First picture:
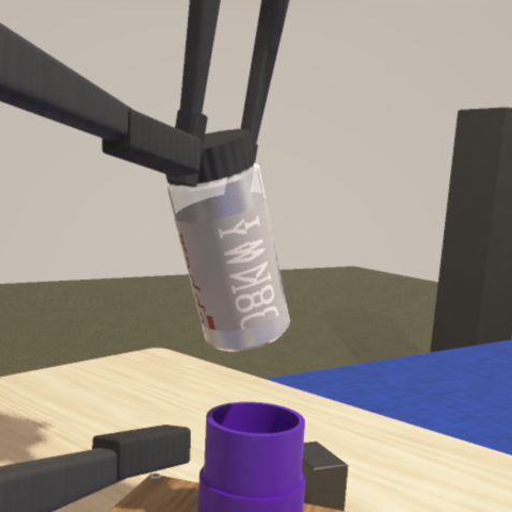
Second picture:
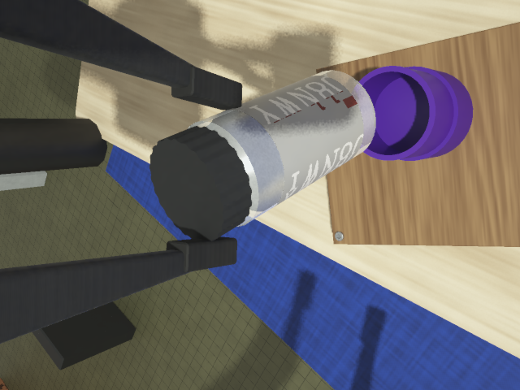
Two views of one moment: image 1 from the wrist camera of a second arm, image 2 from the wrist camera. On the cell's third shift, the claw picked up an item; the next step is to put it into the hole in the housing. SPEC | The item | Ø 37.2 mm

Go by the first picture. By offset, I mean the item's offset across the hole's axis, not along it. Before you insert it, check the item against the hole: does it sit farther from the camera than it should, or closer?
Farther

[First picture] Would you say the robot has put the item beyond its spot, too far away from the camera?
Yes

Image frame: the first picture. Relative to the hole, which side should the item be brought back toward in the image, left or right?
Right

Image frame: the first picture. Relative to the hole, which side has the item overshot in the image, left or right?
Left

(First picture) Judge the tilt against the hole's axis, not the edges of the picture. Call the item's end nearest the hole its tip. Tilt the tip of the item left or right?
Left

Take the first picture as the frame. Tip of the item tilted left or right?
Right

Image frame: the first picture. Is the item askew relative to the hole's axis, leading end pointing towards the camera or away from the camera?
away

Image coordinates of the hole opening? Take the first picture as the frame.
x=255, y=417

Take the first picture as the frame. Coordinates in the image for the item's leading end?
x=248, y=332

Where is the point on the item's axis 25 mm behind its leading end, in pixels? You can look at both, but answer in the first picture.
x=236, y=279

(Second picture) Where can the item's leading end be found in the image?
x=339, y=114

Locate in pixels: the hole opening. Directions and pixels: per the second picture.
x=388, y=113

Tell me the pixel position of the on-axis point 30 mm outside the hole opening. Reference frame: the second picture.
x=359, y=113

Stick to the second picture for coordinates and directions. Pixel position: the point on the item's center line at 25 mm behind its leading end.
x=301, y=133

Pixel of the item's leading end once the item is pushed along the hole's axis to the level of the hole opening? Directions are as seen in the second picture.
x=376, y=114

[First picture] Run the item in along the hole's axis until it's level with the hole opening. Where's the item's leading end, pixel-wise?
x=243, y=415
